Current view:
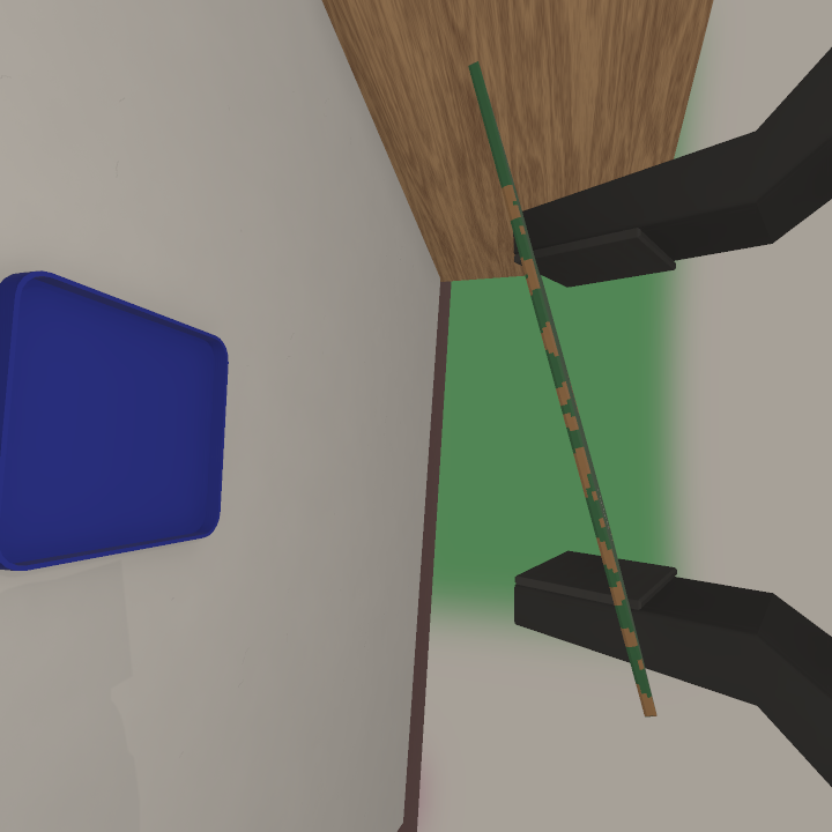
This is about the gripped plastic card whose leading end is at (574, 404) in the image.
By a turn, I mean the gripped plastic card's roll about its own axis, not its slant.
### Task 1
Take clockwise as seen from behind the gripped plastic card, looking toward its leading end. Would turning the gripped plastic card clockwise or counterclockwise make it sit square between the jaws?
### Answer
clockwise
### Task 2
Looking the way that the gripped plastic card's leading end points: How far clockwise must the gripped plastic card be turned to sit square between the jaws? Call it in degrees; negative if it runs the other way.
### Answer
15
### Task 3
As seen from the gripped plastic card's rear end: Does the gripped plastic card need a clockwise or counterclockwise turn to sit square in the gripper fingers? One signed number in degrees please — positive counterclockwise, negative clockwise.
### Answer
-15
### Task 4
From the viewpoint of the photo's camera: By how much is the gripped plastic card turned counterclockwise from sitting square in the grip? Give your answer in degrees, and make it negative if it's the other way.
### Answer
15
